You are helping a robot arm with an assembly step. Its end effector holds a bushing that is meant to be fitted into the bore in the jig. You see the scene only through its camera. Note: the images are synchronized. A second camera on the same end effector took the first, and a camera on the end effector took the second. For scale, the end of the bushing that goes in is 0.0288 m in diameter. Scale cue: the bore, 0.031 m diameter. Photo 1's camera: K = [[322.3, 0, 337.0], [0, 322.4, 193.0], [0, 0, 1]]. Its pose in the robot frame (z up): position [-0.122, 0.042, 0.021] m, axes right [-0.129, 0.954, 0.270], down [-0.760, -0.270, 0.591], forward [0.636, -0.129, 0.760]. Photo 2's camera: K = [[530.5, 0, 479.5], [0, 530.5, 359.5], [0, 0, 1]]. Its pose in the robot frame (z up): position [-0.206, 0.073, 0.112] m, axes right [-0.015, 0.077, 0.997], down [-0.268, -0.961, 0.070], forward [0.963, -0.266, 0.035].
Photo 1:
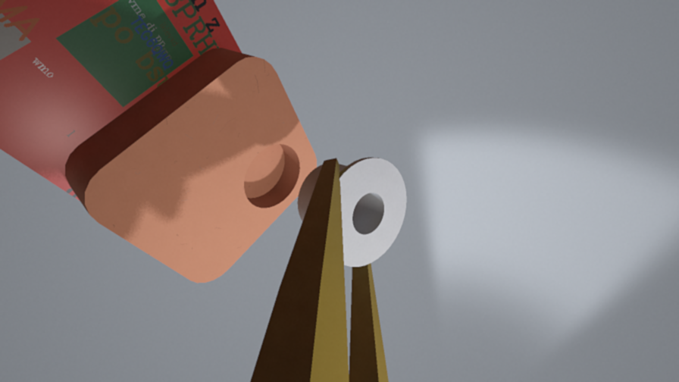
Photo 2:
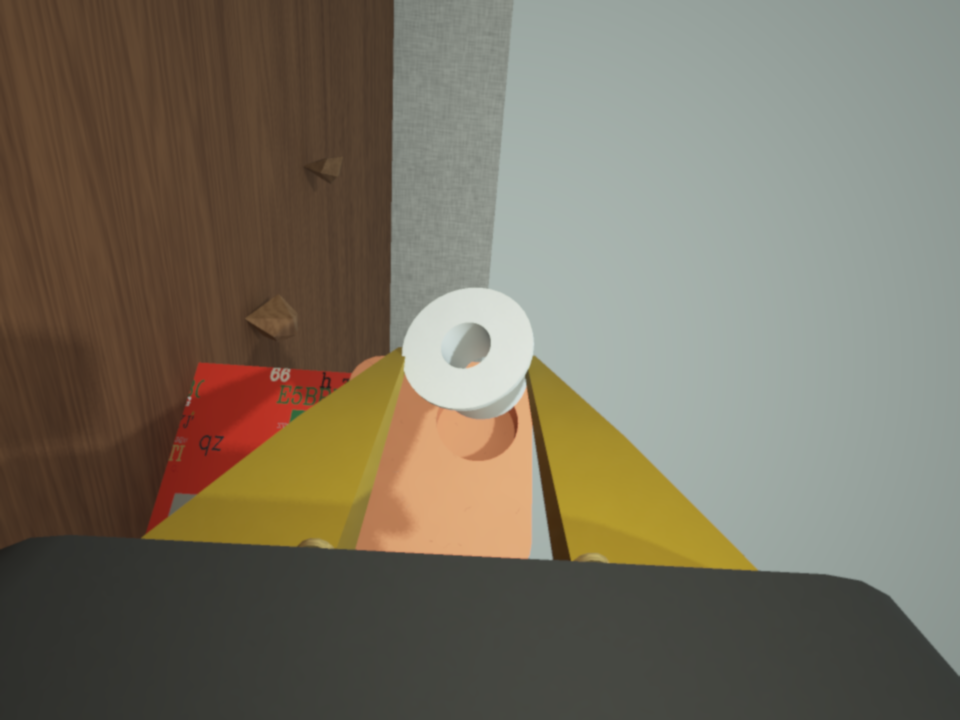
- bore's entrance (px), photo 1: [273, 177]
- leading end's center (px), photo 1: [328, 198]
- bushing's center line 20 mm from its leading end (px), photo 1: [361, 210]
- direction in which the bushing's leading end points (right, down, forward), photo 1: [-0.61, -0.21, 0.76]
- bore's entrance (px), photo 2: [477, 420]
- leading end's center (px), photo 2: [484, 377]
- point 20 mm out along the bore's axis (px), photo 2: [480, 401]
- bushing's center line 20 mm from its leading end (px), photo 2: [469, 351]
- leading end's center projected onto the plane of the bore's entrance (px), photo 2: [478, 410]
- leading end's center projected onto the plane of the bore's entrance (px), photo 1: [280, 171]

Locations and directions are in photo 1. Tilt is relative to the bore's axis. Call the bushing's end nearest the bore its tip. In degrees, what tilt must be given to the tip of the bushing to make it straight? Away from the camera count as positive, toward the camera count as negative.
-16.1°

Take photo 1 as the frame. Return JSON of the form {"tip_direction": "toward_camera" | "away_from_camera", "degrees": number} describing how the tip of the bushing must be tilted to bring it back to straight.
{"tip_direction": "toward_camera", "degrees": 16.1}

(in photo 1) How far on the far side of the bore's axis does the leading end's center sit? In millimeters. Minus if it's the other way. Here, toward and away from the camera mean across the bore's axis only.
1.6

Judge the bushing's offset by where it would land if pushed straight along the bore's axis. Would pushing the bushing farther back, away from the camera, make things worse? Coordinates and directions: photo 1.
Yes

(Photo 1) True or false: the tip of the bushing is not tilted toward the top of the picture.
True

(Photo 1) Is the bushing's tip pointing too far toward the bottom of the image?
Yes

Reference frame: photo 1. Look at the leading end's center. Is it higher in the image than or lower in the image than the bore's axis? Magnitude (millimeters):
higher, 3.8 mm
